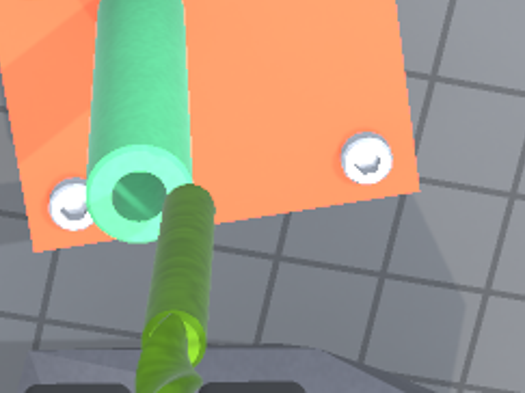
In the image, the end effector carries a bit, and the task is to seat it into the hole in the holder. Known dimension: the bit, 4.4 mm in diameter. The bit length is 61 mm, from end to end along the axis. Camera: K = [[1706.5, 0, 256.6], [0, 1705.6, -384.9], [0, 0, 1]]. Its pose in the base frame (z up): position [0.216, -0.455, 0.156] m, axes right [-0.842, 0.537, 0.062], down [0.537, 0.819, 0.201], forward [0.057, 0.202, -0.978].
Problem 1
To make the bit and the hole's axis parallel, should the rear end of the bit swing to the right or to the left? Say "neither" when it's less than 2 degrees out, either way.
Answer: Right

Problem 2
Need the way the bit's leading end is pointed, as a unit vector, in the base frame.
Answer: [0.06, 0.21, -0.98]

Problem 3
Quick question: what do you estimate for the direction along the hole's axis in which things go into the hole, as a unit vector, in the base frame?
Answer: [0.00, 0.00, -1.00]

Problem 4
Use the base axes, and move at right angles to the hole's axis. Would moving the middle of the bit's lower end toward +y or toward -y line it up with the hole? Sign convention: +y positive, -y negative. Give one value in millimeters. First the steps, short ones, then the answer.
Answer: Move to the right ≈ -4.3 mm, along [-0.85, 0.53, 0.00]
Move away from the viewer ≈ 2.6 mm, along [0.53, 0.85, 0.00]
y: -4.3 × 0.53 + 2.6 × 0.85 = -0.1 mm
So: -0.1

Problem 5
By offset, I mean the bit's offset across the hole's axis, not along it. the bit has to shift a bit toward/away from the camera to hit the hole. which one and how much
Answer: away, 2.6 mm

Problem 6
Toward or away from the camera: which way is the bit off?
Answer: Toward the camera

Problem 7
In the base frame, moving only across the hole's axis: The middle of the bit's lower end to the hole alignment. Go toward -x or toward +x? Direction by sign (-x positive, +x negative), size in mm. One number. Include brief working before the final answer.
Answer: Move to the right ≈ -4.3 mm, along [-0.85, 0.53, 0.00]
Move away from the viewer ≈ 2.6 mm, along [0.53, 0.85, 0.00]
x: -4.3 × -0.85 + 2.6 × 0.53 = 5.0 mm
So: -5.0

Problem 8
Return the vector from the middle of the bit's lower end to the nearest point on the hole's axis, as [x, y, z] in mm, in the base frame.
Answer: [5.0, -0.1, 0.0]

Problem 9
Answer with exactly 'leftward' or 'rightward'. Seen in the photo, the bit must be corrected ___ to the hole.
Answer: leftward

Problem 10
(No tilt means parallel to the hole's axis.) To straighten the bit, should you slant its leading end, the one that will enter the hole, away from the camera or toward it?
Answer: toward
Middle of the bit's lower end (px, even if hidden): (189, 208)
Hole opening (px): (139, 196)
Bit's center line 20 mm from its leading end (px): (178, 303)
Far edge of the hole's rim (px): (139, 221)
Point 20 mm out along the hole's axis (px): (137, 336)
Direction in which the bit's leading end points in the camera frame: [0.00, 0.01, 1.00]
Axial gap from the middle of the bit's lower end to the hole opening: 6.6 mm
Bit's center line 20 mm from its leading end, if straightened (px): (195, 357)
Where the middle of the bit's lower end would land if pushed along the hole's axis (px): (187, 168)
